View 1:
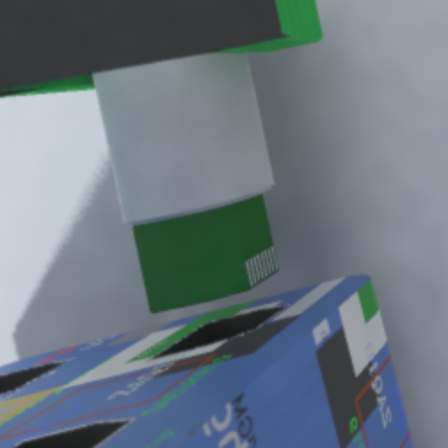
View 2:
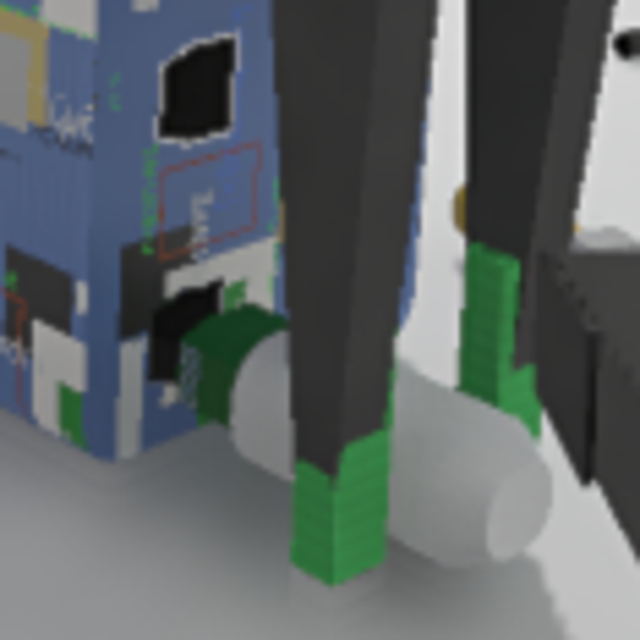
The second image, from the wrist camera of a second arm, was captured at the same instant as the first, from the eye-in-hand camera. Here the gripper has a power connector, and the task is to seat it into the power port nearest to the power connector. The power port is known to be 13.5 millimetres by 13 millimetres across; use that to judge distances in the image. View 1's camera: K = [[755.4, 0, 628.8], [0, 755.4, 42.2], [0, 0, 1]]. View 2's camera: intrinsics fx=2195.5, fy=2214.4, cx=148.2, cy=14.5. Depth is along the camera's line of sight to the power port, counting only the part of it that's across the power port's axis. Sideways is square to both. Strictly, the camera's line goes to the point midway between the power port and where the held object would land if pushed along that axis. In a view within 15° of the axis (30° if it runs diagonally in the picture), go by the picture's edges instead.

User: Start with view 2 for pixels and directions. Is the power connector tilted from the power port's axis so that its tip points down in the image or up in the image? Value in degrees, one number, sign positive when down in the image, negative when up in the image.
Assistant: -1
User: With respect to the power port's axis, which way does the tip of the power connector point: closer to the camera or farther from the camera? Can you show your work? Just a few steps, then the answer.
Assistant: If it were straight, the power connector would be seen about 52° from end-on
It's seen about 50° from end-on
Its rear end leans 52 - 50 = 2° closer to the camera, so its tip points farther from the camera
So: farther
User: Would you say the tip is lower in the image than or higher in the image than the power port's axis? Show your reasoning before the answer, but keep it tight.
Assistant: Tip at [213, 356], power port at [185, 334]
Gap along the axis ≈ 5.4 mm
Pushed straight in, it lands at [185, 343]
Its miss has a component of 8.3 px down in the image
Scale that way ≈ 7.56 px/mm
Offset = 8.3 / 7.56 = 1.1 mm
So: lower
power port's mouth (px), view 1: [225, 329]
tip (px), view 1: [221, 289]
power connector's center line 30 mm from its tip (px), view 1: [178, 87]
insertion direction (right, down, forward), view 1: [0.25, 0.97, 0.00]
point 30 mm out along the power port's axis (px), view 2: [355, 413]
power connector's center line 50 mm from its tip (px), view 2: [507, 504]
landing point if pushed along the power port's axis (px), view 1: [230, 325]
